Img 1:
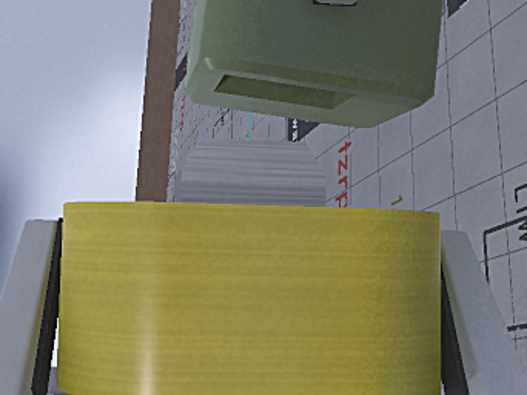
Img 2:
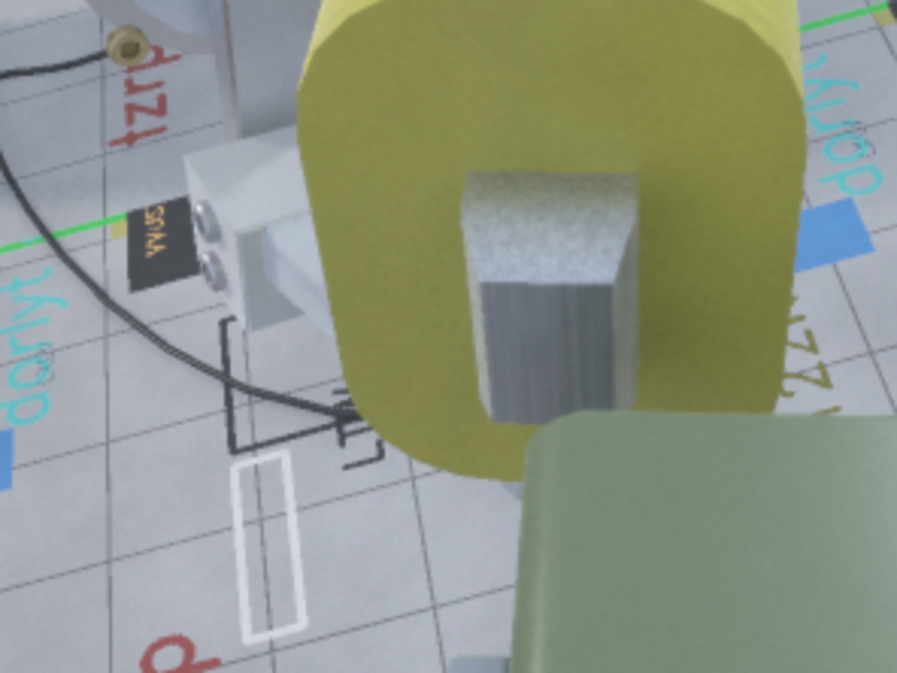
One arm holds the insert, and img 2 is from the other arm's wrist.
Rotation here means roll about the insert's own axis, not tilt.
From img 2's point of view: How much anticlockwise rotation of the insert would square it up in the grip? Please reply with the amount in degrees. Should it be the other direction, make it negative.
-6

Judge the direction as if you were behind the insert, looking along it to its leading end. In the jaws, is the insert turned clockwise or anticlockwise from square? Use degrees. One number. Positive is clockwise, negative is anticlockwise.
6
